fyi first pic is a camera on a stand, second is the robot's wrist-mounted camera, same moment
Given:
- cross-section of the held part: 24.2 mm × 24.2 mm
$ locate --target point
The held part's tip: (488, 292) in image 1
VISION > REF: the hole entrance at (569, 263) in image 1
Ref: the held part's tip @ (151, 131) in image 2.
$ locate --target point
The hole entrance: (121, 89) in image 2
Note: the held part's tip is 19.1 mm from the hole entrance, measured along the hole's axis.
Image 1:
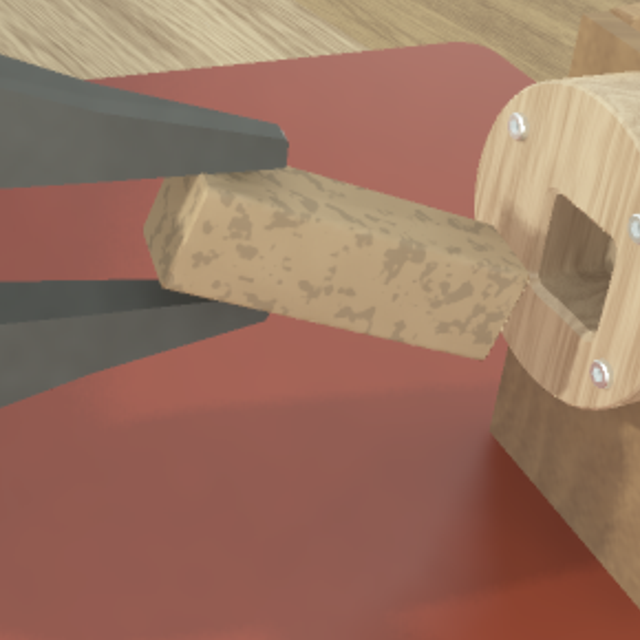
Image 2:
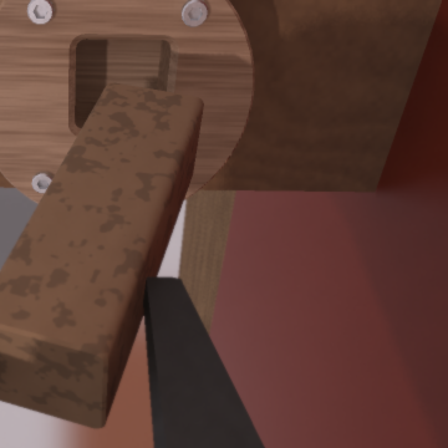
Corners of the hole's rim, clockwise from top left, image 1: (550, 191), (613, 246), (589, 338), (530, 280)
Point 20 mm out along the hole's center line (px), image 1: (497, 277)
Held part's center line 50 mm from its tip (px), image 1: (296, 242)
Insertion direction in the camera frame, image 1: [0.88, -0.13, 0.46]
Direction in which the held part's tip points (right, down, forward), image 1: [0.85, 0.24, 0.46]
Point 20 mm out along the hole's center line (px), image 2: (126, 119)
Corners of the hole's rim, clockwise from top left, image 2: (76, 40), (172, 42), (163, 132), (74, 131)
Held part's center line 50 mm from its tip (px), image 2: (89, 267)
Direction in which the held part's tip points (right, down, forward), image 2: [0.33, -0.71, 0.62]
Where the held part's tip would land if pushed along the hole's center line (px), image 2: (144, 101)
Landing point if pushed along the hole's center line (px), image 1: (556, 279)

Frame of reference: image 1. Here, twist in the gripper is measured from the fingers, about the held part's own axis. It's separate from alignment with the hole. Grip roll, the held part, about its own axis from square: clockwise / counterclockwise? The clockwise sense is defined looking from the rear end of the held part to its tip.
Counterclockwise

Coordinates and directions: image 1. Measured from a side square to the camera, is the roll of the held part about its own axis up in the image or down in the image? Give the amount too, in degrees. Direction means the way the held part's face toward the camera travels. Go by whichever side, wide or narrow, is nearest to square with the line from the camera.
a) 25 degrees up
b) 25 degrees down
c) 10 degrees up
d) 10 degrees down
b

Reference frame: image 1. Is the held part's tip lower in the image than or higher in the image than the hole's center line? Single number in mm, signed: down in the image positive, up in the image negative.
3

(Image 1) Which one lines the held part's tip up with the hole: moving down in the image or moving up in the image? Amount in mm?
Up, 3 mm

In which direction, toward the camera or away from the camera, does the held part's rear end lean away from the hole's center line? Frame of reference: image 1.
Toward

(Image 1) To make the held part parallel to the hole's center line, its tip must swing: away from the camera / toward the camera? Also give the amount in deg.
Toward, 4 degrees

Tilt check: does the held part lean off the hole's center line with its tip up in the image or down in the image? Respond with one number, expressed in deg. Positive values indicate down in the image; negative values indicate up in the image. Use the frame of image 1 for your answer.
21

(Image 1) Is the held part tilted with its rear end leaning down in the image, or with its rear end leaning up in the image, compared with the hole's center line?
Up

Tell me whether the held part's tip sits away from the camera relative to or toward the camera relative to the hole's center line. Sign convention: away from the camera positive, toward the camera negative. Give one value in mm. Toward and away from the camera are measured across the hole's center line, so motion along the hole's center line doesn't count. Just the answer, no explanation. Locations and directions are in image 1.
7

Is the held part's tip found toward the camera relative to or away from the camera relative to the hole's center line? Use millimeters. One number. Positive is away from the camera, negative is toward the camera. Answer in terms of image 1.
7

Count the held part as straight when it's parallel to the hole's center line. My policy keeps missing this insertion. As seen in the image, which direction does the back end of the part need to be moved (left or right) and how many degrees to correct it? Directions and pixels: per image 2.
Right, 21 degrees

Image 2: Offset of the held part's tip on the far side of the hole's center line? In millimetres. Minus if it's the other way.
5
